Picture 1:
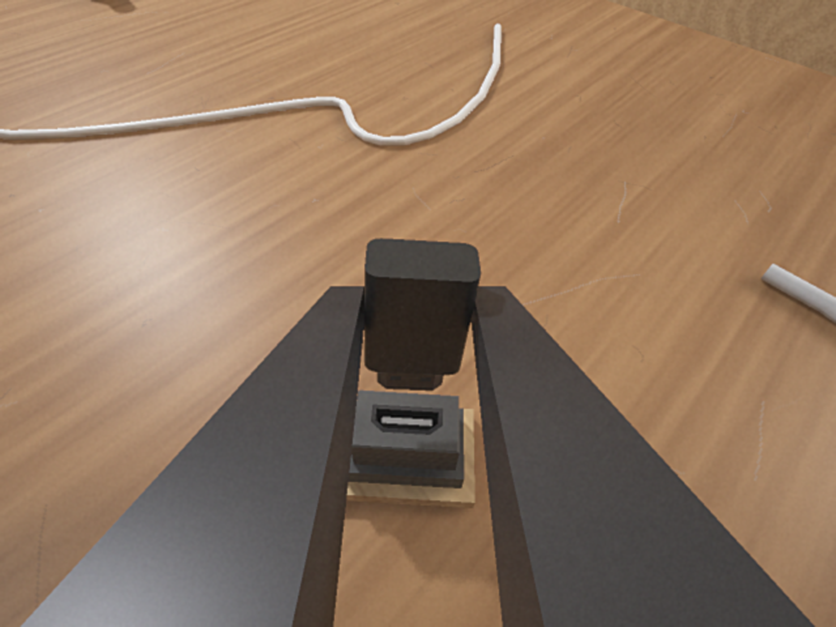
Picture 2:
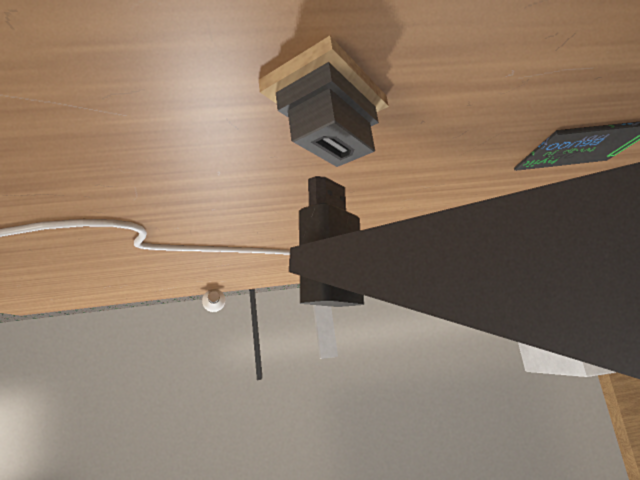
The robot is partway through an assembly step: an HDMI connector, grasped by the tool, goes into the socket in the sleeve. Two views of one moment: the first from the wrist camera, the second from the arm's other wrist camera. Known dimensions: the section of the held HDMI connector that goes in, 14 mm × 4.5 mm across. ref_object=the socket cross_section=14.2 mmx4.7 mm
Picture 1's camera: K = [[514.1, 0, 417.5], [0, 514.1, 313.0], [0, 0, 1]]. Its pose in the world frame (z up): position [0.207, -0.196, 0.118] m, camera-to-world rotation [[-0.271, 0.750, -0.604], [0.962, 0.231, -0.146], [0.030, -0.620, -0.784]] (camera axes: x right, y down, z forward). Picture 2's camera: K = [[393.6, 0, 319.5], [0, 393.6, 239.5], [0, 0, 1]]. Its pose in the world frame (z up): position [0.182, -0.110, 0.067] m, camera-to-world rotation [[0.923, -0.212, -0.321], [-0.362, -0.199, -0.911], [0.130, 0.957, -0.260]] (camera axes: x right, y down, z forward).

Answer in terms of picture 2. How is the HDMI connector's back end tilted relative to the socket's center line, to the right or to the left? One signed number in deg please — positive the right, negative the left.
-6
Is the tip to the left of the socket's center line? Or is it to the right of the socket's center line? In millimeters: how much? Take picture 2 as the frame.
3 mm left
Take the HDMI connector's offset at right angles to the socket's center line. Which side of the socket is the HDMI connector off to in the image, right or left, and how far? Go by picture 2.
Left, 3 mm
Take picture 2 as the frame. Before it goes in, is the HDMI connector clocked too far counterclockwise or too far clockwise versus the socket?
counterclockwise
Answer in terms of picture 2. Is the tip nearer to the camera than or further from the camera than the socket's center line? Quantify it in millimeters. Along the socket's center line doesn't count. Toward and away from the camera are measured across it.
2 mm further
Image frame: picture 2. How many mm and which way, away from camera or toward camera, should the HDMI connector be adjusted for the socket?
2 mm toward the camera.
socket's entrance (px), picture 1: (406, 419)
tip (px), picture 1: (409, 382)
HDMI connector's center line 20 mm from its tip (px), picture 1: (416, 318)
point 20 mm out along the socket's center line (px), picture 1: (408, 372)
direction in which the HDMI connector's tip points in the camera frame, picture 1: [-0.08, 0.69, 0.72]
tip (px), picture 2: (329, 183)
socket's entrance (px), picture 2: (335, 147)
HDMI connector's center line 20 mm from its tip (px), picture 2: (331, 251)
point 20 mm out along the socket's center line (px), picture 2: (345, 212)
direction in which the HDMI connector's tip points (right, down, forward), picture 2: [-0.02, -0.97, 0.24]
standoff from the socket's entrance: 10 mm
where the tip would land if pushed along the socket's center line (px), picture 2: (324, 152)
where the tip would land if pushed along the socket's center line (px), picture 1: (408, 404)
